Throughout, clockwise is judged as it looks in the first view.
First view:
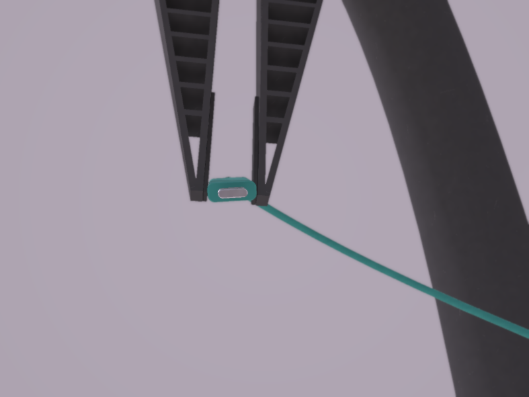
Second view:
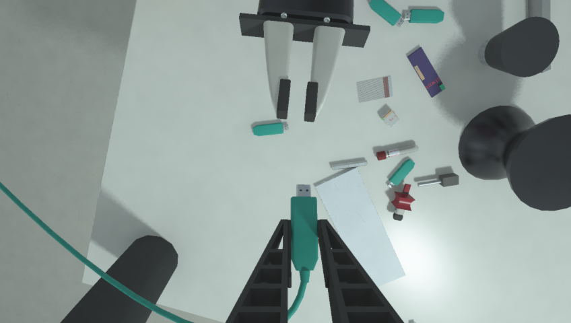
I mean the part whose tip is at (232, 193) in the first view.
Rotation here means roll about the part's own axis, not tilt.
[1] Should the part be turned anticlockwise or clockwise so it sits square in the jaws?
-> Clockwise
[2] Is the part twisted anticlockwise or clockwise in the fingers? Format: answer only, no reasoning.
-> Anticlockwise
